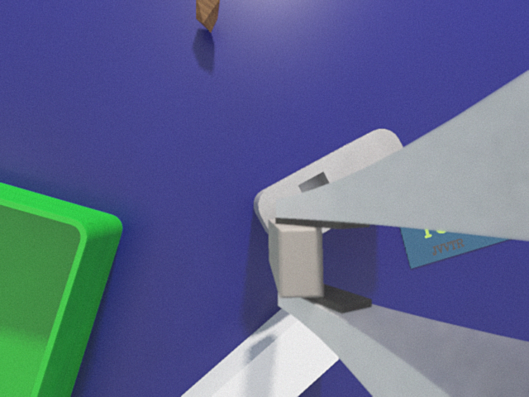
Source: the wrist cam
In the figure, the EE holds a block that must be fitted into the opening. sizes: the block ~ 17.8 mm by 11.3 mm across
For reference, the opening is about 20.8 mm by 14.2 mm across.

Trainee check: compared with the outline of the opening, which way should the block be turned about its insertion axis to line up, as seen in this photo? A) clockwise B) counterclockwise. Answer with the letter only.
B
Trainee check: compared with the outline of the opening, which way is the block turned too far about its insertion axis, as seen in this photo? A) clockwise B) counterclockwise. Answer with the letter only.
A
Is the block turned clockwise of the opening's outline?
Yes.
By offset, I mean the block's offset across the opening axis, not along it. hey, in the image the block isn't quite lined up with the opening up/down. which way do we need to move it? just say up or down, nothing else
up
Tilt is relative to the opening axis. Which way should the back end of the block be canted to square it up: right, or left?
It should be canted right.
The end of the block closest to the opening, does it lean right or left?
It leans right.
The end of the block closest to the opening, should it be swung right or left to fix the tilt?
It should be swung left.
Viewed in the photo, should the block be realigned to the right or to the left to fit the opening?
Right
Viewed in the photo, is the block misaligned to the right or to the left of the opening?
Left
